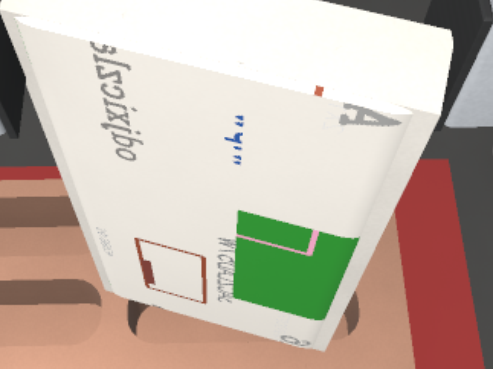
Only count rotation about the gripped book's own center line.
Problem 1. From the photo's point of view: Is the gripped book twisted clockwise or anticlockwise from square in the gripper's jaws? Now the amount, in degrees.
Clockwise, 17 degrees
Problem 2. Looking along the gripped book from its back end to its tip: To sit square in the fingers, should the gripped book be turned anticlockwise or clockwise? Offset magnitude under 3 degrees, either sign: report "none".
Anticlockwise
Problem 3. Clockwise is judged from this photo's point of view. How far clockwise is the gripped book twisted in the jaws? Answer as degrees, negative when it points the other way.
+17
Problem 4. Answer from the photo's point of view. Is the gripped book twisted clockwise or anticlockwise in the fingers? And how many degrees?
Clockwise, 17 degrees
